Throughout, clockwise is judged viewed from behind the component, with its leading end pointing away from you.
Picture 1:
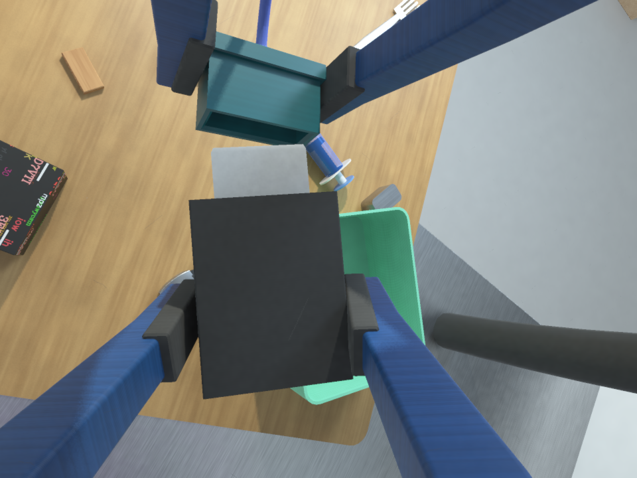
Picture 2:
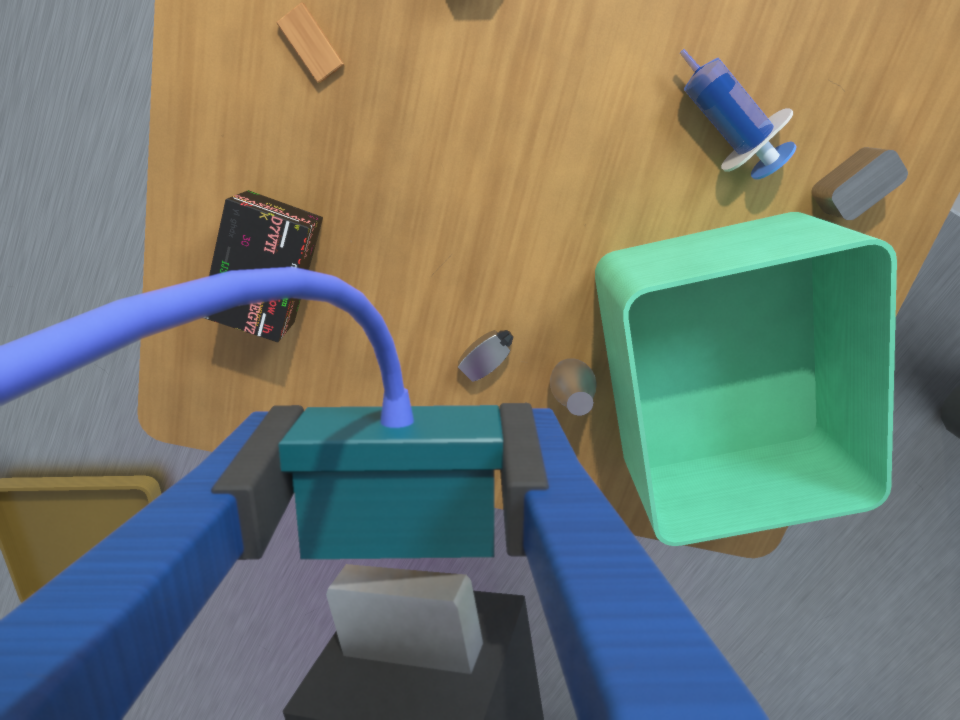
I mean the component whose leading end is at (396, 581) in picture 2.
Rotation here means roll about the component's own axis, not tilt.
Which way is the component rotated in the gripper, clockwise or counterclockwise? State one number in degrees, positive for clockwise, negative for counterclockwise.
9
